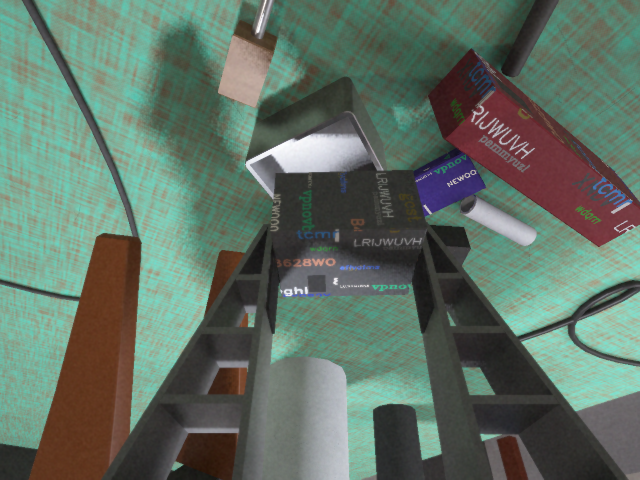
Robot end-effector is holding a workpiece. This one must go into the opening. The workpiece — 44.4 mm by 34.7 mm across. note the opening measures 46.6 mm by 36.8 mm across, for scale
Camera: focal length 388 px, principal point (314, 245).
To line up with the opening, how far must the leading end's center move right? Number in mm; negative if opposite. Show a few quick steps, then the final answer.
Leading end at (342, 208), opening at (318, 174)
Gap along the axis ≈ 31.8 mm
Pushed straight in, it lands at (341, 157)
Its miss has a component of 22.7 px right
Scale that way ≈ 2.36 px/mm
Offset = 22.7 / 2.36 = 9.6 mm
Answer: -9.6
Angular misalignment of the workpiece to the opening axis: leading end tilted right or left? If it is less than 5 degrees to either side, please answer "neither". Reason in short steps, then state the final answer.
Leading end at (342, 208)
20 mm back along its center line: (345, 251)
If it were straight, that would be at (343, 249)
The difference has a component of 2.1 px right
At about 3.08 px/mm, that's 2.1 / 3.08 = 0.7 mm
Its rear end leans asin(0.7 / 20) = 2° that way, so its leading end points left
Answer: neither
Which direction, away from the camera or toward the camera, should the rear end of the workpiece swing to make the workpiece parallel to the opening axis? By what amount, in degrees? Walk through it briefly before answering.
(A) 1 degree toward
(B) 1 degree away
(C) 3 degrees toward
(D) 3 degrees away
Leading end at (342, 208)
20 mm back along its center line: (345, 251)
If it were straight, that would be at (343, 249)
The difference has a component of 2.1 px away from the camera
At about 2.05 px/mm, that's 2.1 / 2.05 = 1.0 mm
Its rear end leans asin(1.0 / 20) = 3° that way, so its leading end points toward the camera
Answer: C
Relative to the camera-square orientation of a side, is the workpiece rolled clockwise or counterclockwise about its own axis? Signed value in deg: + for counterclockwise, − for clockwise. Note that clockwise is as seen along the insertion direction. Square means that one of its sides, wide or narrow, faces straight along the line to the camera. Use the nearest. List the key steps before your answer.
Across its leading end, its midline runs from (281, 209) to (403, 207)
Square to the camera, that would run from (282, 213) to (403, 203)
So it's rolled about 4° clockwise
Answer: -4
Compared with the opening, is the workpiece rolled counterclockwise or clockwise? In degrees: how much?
28 degrees clockwise
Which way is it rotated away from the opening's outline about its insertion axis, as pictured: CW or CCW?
CW
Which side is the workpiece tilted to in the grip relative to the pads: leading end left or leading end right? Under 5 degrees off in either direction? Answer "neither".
neither
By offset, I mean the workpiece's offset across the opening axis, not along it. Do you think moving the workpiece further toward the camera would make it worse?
Yes
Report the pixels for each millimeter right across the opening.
2.3
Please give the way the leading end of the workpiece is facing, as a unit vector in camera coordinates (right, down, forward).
[0.00, -0.77, 0.64]
